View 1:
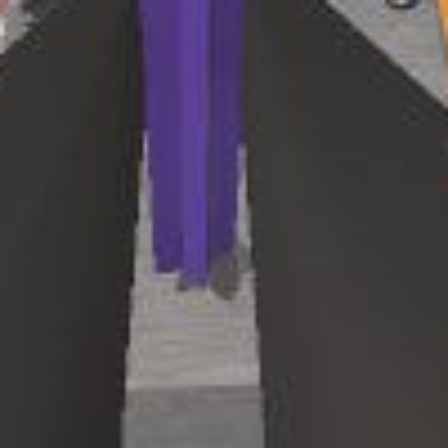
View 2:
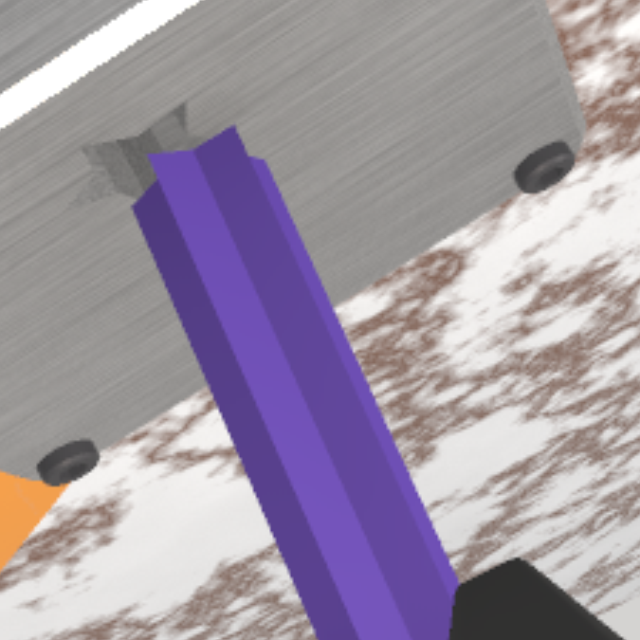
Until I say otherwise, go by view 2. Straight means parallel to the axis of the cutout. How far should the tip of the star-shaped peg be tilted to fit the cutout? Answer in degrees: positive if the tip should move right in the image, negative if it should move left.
-5°
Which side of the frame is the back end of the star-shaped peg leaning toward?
Left
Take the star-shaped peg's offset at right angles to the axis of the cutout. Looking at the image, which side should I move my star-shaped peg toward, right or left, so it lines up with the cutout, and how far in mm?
Left, 2.9 mm
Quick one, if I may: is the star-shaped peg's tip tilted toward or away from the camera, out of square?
Away
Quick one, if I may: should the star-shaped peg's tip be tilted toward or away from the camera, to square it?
Toward
